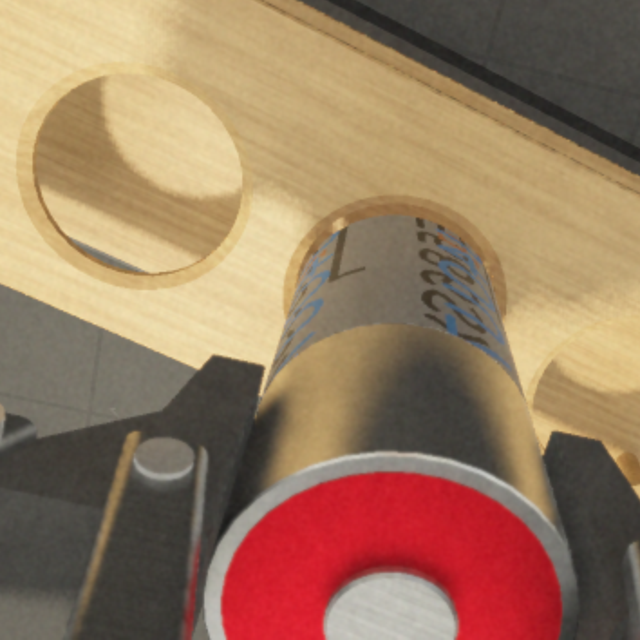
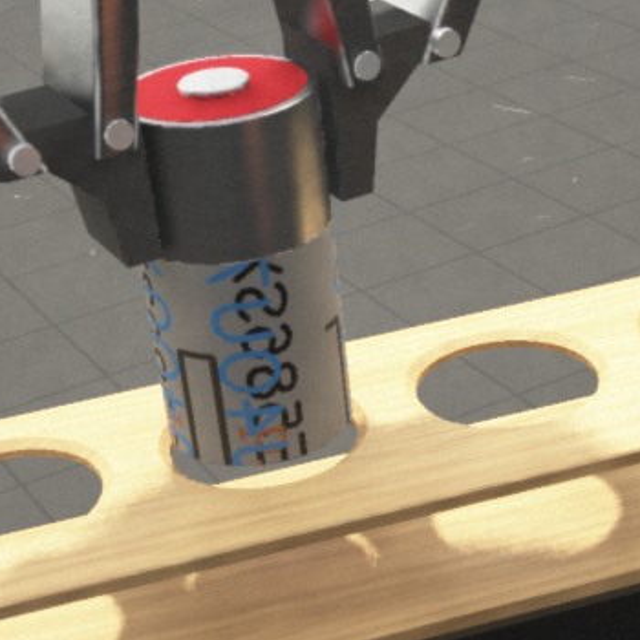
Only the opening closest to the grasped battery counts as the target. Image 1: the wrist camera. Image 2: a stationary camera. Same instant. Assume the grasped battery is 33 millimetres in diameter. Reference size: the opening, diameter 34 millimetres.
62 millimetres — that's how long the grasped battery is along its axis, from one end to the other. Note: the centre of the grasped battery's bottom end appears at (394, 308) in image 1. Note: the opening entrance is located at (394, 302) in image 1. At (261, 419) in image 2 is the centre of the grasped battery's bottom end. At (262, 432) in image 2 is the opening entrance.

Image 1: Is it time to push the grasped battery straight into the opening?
Yes. It's lined up and straight, so push it straight in.
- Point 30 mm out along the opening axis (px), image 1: (394, 401)
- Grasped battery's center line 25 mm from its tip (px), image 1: (393, 391)
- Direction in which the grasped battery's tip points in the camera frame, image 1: [0.01, -0.30, 0.95]
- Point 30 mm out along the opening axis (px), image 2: (241, 279)
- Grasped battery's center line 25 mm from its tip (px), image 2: (243, 292)
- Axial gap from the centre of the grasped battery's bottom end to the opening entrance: 3 mm
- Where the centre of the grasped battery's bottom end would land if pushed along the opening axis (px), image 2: (262, 432)
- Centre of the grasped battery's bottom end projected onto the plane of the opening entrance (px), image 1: (394, 302)
